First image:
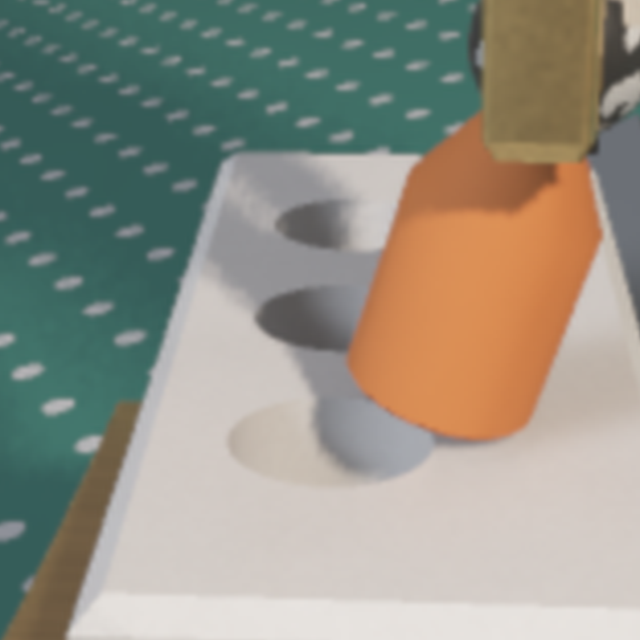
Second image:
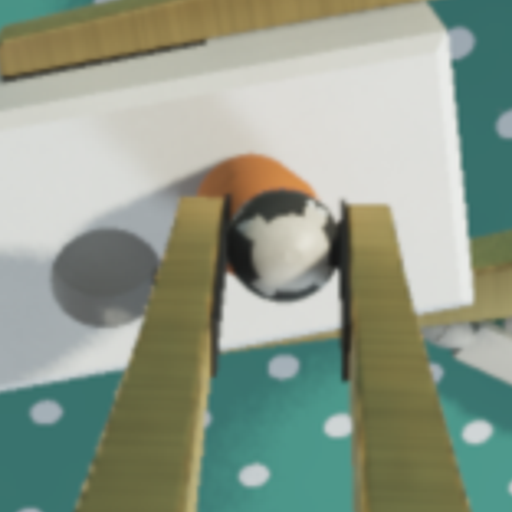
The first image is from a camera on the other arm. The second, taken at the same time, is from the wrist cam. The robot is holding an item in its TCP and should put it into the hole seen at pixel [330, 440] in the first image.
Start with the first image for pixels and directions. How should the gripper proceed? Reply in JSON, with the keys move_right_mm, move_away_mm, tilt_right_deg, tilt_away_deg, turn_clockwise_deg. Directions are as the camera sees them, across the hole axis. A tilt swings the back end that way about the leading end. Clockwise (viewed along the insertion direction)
{"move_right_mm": -7.7, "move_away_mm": -3.9, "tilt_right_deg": -16, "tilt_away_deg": 4, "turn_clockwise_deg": 0}
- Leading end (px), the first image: (438, 389)
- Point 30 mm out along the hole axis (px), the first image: (333, 31)
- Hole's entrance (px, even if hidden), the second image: (285, 246)
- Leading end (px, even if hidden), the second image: (249, 207)
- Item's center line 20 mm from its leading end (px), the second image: (273, 234)
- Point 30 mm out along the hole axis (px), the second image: (320, 363)
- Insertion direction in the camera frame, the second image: [-0.09, -0.40, 0.91]
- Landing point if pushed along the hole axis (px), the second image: (247, 199)
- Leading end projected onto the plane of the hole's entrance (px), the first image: (437, 419)
